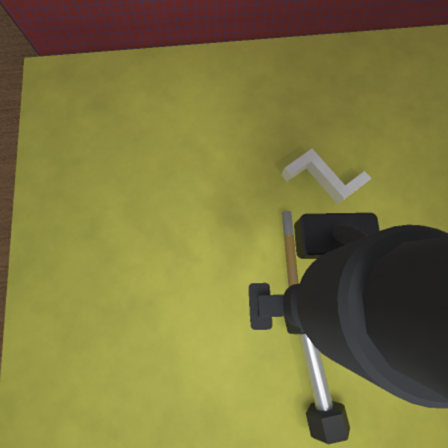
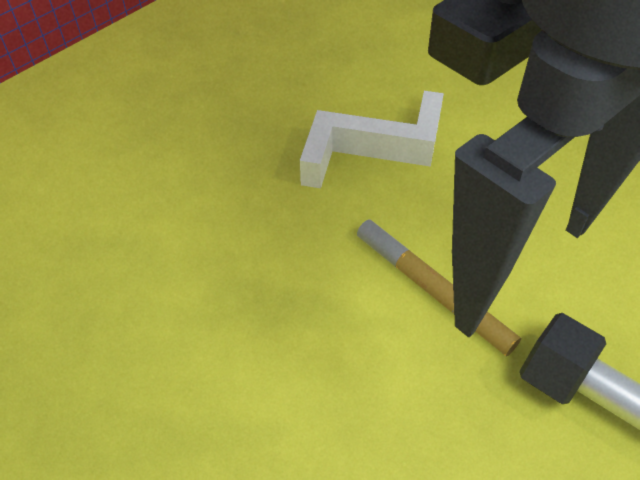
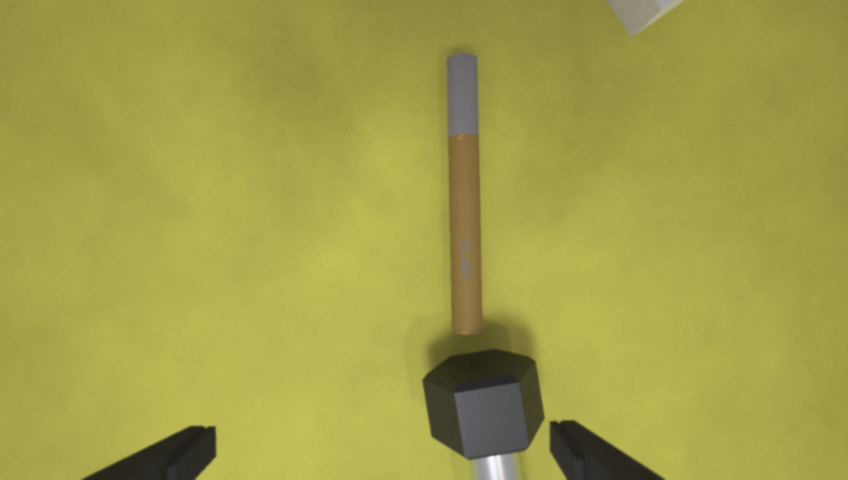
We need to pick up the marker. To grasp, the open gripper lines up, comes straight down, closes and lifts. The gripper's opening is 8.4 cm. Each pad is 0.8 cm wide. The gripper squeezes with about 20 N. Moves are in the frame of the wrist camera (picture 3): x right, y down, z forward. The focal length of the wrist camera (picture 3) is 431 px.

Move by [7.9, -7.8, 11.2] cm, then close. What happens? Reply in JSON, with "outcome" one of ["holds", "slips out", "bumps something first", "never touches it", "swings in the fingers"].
{"outcome": "bumps something first"}
